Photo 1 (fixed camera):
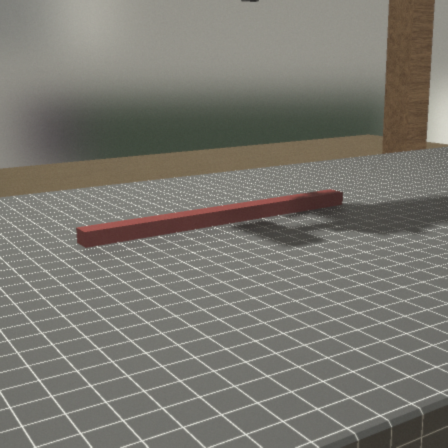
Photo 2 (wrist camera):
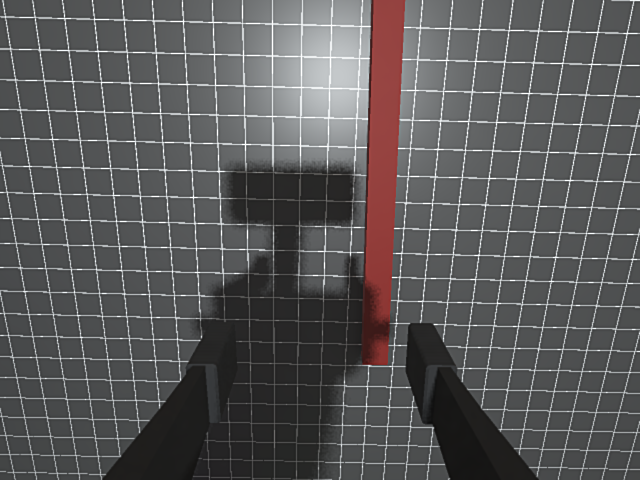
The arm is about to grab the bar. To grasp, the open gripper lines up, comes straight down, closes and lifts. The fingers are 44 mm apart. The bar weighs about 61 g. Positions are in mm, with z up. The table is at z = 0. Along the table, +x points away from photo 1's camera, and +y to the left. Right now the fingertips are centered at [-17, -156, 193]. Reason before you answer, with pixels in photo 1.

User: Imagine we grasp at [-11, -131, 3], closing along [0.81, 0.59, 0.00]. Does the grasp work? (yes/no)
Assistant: Open fingertips: [224, 218] and [254, 227]
Their height above the table: 3 mm
Way in: a finger hits the bar at [229, 206].
Answer: no
